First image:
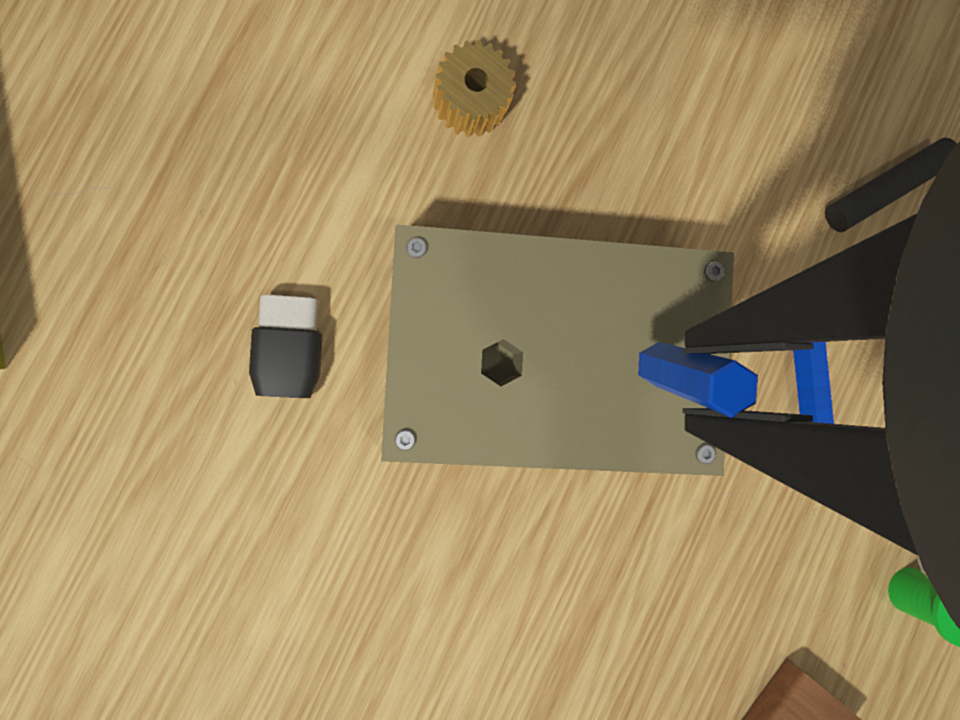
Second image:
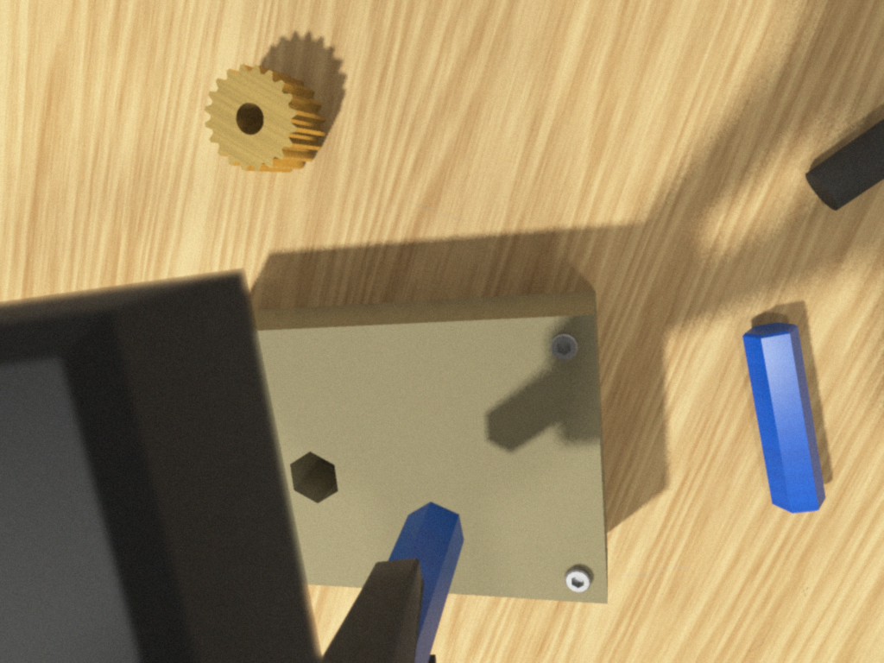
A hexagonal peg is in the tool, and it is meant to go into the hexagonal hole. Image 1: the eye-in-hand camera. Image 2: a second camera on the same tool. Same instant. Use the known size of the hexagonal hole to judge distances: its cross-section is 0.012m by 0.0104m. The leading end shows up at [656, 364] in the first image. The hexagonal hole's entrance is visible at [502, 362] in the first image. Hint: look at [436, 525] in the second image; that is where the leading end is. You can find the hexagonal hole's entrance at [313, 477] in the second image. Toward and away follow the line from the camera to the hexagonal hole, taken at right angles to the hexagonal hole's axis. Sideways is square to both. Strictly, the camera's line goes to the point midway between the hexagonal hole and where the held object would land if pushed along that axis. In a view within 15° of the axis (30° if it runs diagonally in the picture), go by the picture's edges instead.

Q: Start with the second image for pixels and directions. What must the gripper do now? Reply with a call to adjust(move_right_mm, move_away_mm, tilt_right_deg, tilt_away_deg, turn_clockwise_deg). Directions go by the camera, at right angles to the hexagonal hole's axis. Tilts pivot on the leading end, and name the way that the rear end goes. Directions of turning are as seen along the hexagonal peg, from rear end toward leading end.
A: adjust(-23.9, 22.0, -5, -6, 3)
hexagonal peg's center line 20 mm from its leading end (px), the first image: [692, 375]
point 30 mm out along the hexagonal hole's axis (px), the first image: [524, 360]
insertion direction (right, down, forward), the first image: [-0.13, 0.02, 0.99]
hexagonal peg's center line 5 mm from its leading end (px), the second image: [429, 544]
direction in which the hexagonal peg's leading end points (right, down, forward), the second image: [0.22, -0.35, 0.91]
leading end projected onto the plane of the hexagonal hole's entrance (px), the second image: [461, 474]
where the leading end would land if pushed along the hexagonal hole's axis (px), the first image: [628, 365]
